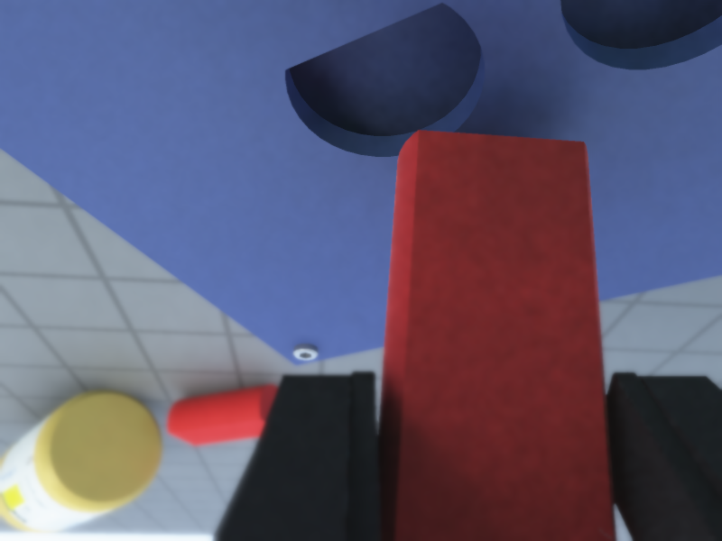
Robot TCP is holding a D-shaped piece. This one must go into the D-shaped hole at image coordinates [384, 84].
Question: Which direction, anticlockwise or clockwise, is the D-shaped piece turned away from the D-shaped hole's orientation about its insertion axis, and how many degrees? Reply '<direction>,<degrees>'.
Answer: clockwise,26

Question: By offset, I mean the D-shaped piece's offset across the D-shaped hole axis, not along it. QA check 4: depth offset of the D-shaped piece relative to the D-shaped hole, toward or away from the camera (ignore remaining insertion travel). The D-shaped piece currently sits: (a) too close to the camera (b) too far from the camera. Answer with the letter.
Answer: b

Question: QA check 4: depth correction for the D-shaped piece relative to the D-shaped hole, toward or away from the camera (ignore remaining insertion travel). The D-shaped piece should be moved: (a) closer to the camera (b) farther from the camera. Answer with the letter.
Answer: a

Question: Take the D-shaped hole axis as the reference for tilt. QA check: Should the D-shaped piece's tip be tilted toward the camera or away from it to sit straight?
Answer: The tip should be tilted 11° away from the camera.

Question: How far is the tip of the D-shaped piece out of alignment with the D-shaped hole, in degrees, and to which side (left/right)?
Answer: 7 degrees, right

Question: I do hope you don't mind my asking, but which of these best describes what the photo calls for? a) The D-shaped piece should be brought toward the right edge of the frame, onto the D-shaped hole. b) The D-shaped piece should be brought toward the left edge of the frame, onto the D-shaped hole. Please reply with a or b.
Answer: b

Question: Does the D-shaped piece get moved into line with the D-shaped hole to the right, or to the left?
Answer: left

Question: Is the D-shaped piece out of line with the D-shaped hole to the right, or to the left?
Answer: right
